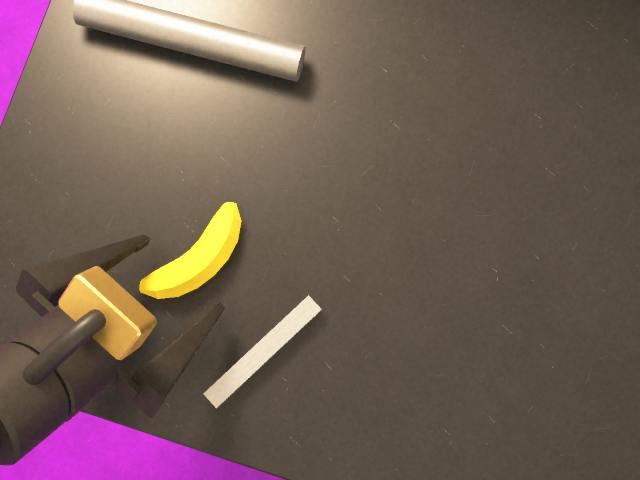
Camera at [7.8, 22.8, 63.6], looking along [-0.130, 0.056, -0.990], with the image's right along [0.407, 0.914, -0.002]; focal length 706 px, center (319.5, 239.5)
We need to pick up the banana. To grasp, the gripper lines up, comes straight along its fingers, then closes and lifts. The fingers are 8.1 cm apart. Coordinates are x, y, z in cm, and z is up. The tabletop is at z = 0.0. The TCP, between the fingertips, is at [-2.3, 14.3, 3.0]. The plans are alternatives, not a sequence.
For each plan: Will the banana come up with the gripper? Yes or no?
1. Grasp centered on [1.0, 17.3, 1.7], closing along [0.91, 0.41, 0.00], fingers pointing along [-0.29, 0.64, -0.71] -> No
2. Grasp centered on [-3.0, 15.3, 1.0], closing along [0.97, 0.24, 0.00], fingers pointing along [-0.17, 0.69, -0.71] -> Yes
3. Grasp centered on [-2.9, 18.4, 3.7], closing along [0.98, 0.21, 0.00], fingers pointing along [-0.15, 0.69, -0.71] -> No
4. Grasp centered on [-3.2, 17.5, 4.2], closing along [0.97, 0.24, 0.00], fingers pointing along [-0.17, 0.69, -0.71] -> No
